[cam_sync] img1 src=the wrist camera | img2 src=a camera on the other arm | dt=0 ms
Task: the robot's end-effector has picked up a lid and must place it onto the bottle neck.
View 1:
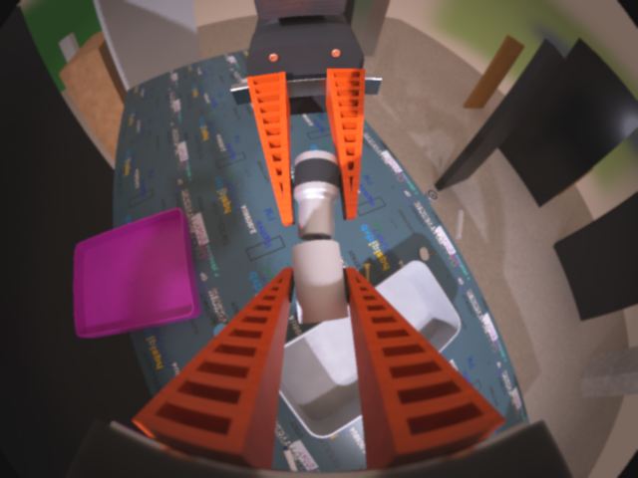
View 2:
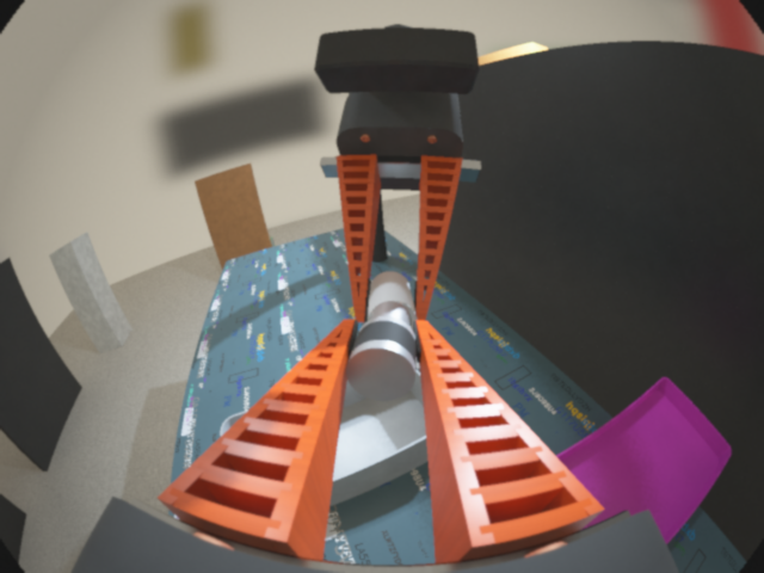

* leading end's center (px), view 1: (314, 246)
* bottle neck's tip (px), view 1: (316, 237)
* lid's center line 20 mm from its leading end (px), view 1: (320, 292)
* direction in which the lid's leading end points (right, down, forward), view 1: [-0.12, -0.95, 0.29]
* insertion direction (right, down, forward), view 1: [0.00, -0.97, 0.23]
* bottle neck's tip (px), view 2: (390, 318)
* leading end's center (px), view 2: (392, 322)
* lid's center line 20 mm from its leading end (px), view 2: (390, 300)
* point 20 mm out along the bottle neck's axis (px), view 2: (394, 298)
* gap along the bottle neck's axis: 3.2 mm
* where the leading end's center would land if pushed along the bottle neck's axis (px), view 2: (391, 326)
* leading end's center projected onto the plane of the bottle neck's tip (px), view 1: (315, 239)
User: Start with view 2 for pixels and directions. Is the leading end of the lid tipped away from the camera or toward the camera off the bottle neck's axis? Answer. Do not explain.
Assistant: away
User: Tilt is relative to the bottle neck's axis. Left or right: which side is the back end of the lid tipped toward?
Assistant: Left
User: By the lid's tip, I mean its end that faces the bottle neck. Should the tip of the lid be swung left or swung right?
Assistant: It should be swung left.
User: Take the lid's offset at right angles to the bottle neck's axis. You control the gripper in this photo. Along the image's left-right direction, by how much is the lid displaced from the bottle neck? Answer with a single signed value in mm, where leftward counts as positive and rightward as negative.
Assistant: -1.0 mm
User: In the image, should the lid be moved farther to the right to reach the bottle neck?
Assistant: No
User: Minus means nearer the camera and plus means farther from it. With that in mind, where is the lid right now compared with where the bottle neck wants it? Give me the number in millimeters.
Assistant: +3.8 mm
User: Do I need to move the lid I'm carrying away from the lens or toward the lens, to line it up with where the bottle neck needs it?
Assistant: I need to move it toward the lens.
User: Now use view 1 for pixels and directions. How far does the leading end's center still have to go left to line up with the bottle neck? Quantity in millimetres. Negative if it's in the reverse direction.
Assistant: -0.5
